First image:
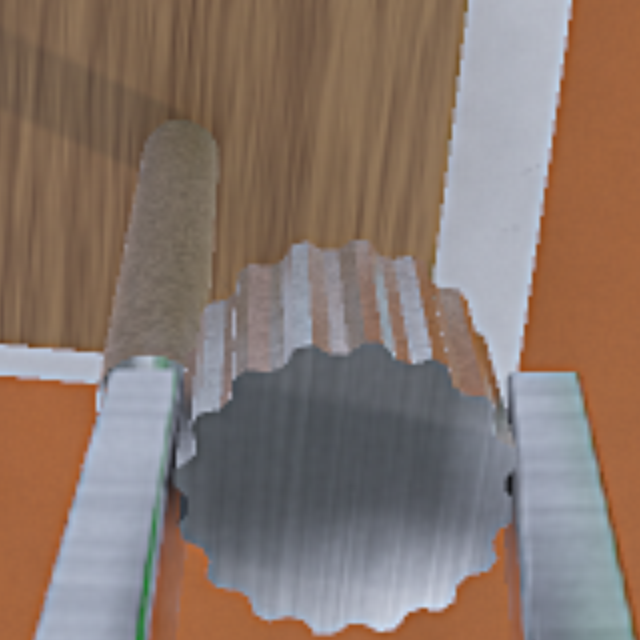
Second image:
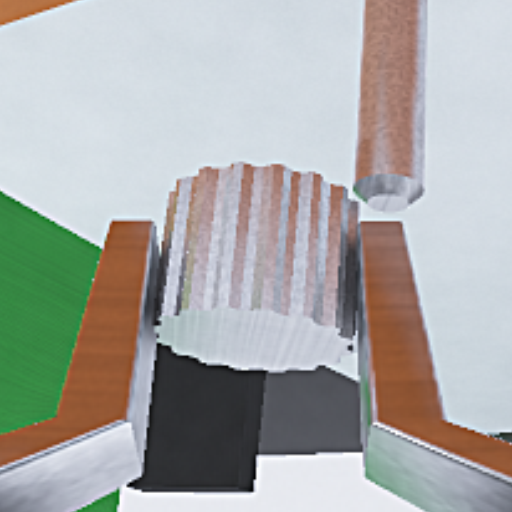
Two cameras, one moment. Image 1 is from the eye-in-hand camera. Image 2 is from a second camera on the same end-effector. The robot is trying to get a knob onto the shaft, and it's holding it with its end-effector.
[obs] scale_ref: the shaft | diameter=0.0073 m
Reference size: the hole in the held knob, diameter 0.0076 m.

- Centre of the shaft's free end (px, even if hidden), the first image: [148, 414]
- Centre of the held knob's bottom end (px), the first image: [337, 379]
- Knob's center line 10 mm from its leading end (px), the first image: [344, 455]
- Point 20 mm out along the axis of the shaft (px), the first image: [130, 581]
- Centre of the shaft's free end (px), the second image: [387, 203]
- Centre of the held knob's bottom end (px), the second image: [264, 207]
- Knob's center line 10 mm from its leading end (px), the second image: [256, 298]
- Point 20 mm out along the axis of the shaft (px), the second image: [377, 396]
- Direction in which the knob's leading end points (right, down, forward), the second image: [0.07, -0.82, 0.57]
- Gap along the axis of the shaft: 0.4 mm
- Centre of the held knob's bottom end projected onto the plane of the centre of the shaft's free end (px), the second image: [265, 204]
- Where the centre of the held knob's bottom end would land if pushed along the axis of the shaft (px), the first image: [337, 376]

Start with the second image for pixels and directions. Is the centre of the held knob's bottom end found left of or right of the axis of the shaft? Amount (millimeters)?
12.5 mm left

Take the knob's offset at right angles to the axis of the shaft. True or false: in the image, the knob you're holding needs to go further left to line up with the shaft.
False

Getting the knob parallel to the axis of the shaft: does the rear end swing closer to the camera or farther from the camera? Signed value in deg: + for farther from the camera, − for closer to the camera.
1

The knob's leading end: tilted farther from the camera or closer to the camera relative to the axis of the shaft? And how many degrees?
1° farther

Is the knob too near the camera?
No
